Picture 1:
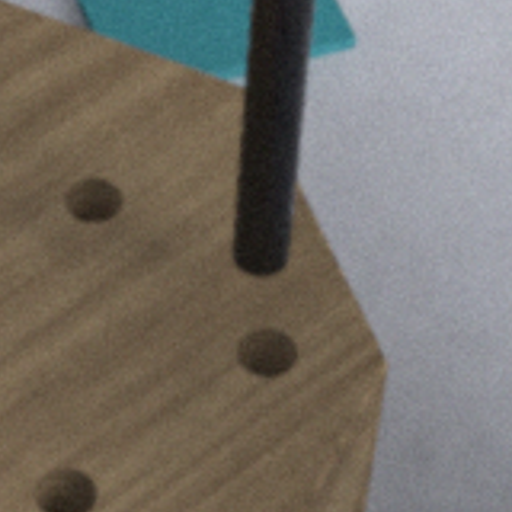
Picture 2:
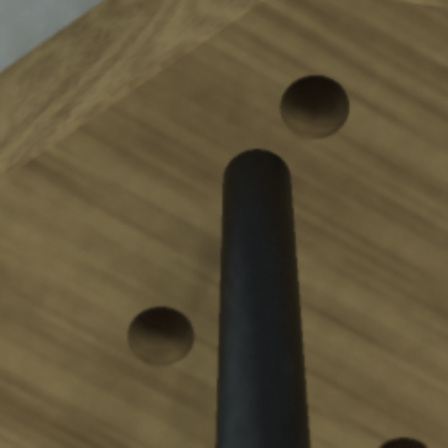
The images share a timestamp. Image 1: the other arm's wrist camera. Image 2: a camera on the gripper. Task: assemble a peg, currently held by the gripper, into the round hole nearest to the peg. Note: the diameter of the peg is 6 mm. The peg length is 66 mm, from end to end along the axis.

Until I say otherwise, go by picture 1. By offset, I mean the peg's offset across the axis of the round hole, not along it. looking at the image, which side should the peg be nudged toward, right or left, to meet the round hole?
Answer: right

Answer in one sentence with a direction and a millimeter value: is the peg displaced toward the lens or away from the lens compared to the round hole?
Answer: It is displaced 6 mm away from the lens.

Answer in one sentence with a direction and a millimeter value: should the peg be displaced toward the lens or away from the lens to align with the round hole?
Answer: It should be displaced 6 mm toward the lens.
